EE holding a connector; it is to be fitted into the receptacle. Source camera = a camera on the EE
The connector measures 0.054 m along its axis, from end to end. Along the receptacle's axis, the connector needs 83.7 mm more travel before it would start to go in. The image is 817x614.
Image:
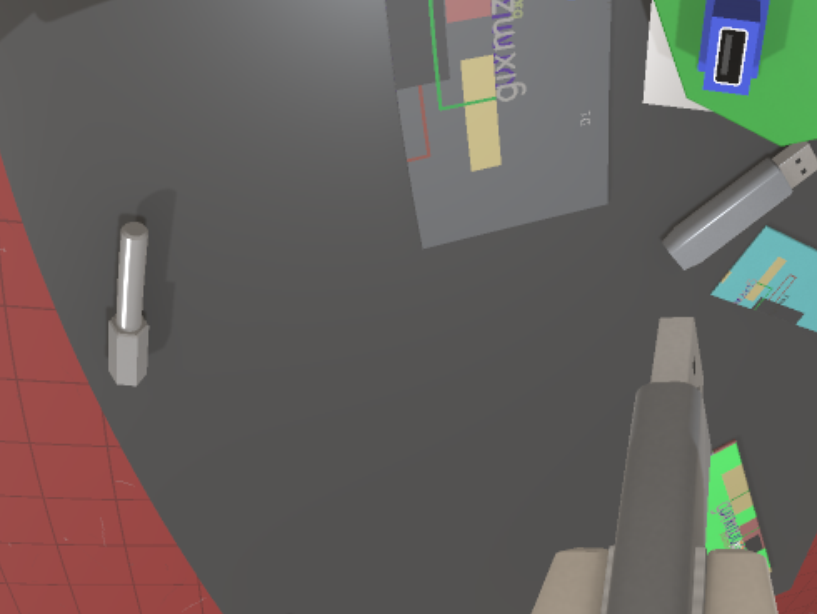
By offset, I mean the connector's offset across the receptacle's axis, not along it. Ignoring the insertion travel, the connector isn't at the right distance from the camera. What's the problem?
It's too far from the camera.
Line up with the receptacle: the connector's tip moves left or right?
Right
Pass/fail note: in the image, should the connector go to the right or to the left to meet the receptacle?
To the right
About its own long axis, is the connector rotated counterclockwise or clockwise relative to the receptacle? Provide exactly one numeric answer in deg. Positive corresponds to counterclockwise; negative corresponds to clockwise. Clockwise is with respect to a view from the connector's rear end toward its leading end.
11.2
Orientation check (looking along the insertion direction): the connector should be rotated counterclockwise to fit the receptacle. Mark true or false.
False
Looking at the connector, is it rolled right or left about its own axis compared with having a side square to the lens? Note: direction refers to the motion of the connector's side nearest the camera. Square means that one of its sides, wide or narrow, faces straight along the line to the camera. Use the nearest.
Left
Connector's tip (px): (682, 348)
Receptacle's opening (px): (730, 56)
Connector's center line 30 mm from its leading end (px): (662, 545)
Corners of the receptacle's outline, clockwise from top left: (722, 28), (746, 31), (738, 84), (715, 81)
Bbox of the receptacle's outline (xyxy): [715, 28, 746, 84]
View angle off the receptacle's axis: 25.0°
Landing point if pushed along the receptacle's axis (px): (716, 68)
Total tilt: 0.0°
